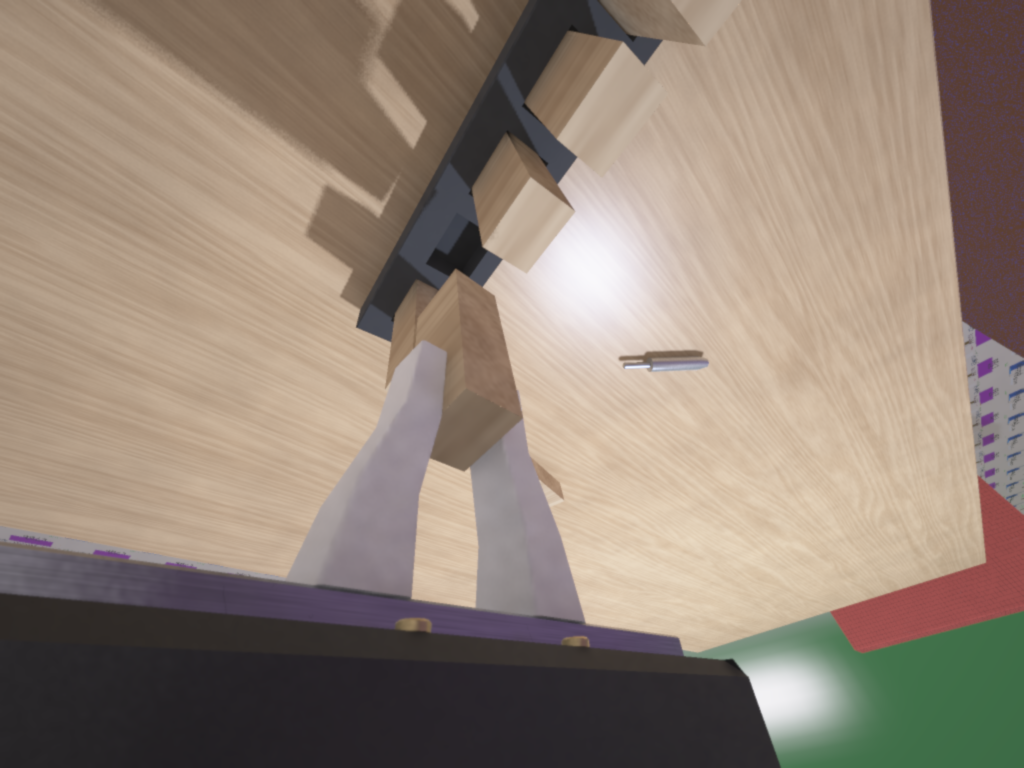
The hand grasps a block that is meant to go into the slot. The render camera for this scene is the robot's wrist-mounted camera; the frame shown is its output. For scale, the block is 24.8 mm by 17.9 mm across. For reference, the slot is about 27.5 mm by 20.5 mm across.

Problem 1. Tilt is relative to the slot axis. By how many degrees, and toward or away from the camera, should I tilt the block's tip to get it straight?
4 degrees, toward the camera.
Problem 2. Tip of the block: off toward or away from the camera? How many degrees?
Away, 4°
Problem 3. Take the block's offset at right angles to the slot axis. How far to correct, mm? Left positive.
-3.7 mm
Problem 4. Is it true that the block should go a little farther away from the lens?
No
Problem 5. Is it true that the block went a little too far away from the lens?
Yes
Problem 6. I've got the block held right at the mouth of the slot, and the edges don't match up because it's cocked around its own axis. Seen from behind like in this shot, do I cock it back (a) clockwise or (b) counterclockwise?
b
